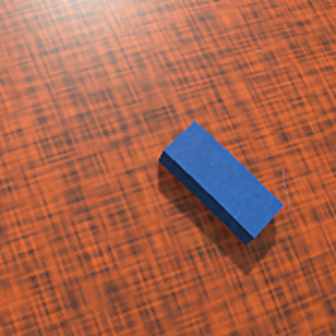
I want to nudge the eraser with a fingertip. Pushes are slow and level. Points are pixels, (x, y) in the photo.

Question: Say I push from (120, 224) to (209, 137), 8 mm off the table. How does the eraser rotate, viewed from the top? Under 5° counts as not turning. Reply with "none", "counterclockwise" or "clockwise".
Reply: clockwise
